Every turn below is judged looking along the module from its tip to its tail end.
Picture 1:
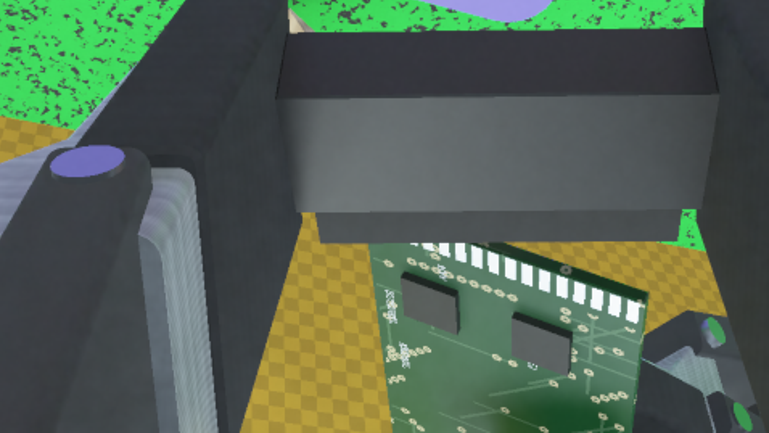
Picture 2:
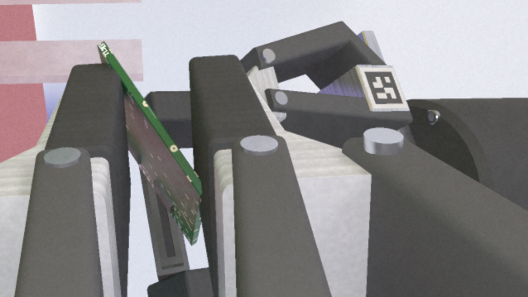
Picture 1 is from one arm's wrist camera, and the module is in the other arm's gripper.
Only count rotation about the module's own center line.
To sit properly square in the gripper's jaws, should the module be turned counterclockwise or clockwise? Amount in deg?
Counterclockwise, 30°
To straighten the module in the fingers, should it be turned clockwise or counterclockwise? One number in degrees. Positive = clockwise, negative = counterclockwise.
-30
